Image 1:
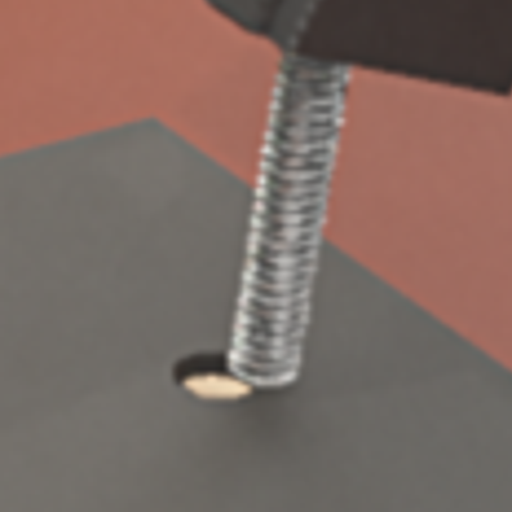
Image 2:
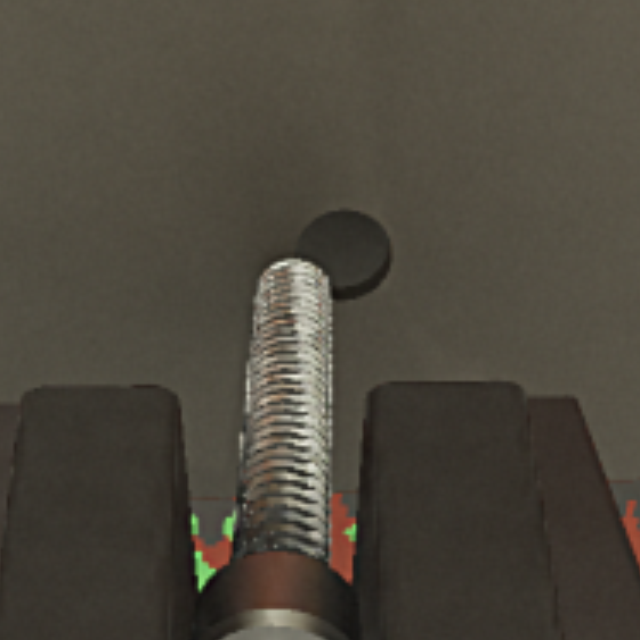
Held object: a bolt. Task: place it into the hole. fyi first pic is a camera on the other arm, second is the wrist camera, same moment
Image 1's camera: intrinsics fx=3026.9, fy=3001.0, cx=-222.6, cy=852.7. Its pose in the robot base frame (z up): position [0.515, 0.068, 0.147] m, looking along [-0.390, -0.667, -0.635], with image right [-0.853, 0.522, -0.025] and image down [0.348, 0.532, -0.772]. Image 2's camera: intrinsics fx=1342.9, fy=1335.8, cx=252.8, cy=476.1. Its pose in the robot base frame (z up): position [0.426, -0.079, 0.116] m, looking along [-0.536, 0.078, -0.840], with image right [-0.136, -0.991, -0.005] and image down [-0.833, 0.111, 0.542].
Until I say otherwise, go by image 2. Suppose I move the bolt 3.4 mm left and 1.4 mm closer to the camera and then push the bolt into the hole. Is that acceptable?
No. That move goes the wrong way. Swing the bolt's tail end 3° right and 3° closer to the camera, pivoting on its tip. Shift the bolt 3.4 mm right and 1.4 mm closer to the camera. Then push it straight in.
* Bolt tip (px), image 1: (262, 370)
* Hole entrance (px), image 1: (216, 374)
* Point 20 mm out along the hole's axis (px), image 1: (236, 119)
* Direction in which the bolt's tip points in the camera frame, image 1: [-0.04, 0.76, 0.65]
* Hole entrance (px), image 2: (343, 256)
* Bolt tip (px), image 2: (293, 290)
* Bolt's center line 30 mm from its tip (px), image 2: (279, 588)
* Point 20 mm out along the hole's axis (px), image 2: (362, 406)
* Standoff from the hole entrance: 1.6 mm
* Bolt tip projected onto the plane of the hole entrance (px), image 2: (293, 280)
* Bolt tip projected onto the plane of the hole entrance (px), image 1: (261, 389)
